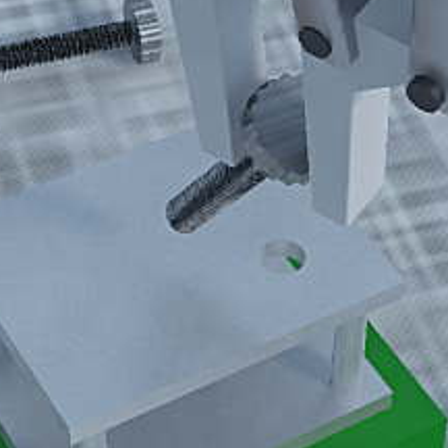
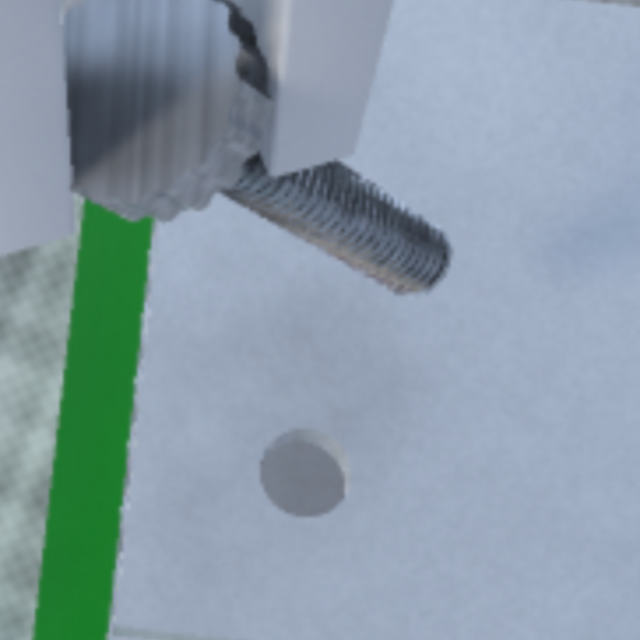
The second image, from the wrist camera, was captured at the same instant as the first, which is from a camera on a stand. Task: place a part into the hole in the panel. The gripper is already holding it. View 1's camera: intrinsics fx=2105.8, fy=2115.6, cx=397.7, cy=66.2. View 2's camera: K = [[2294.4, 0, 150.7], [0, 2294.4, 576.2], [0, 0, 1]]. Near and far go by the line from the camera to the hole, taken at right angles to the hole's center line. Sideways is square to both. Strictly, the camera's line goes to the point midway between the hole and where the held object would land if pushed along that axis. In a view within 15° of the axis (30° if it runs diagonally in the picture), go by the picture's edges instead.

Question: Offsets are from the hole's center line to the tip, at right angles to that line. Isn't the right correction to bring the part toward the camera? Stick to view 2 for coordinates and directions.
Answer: Yes
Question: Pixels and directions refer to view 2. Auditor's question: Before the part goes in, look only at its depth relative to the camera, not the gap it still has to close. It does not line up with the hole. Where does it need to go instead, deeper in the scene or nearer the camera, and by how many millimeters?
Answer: Nearer the camera, 15.3 mm
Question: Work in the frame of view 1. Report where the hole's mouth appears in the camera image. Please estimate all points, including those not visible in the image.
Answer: (282, 256)
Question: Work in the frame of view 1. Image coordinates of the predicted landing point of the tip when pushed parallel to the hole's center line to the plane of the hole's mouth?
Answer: (182, 266)
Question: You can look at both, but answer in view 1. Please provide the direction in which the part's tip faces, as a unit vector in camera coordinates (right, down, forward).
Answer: [-0.45, 0.34, 0.82]
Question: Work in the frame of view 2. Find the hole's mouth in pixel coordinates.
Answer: (305, 472)
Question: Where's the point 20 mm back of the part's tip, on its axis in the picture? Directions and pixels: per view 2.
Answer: (297, 186)
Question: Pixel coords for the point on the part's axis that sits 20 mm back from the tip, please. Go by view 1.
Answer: (236, 174)
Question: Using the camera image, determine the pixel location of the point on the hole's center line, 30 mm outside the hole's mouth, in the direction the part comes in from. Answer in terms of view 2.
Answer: (361, 351)
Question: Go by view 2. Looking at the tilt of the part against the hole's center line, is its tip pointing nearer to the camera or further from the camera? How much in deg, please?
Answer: 19° further
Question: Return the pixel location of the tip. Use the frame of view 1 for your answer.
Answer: (183, 215)
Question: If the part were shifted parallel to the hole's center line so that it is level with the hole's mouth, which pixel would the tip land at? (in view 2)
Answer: (393, 309)
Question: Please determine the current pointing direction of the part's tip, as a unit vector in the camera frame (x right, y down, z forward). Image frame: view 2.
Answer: [0.50, 0.13, 0.86]
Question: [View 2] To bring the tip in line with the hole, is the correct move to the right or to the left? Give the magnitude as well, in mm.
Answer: 0.8 mm left
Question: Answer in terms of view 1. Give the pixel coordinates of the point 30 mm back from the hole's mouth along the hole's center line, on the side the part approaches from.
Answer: (290, 114)
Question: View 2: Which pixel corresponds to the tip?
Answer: (416, 260)
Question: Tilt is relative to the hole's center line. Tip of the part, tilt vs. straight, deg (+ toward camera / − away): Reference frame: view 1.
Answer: -25°
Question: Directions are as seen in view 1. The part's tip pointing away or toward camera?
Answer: away
